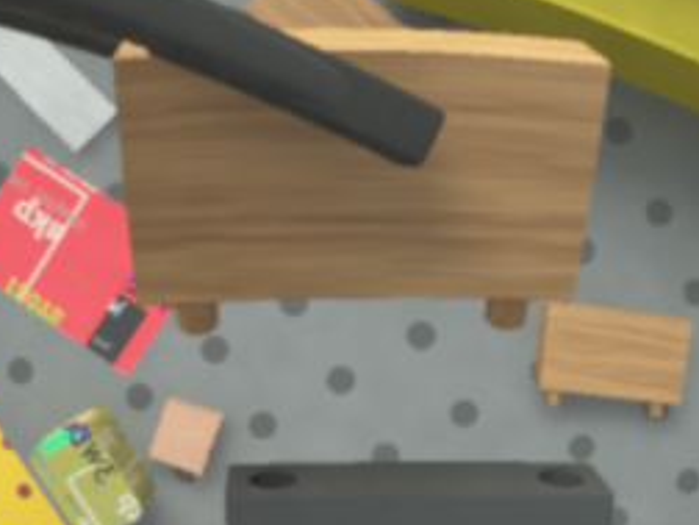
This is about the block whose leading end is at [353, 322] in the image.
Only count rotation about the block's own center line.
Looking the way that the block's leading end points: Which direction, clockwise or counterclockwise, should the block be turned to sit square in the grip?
Counterclockwise

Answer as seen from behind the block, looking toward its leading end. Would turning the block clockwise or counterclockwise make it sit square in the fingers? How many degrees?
10.5° counterclockwise

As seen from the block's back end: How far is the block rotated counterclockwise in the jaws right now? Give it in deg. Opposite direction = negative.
-10.5
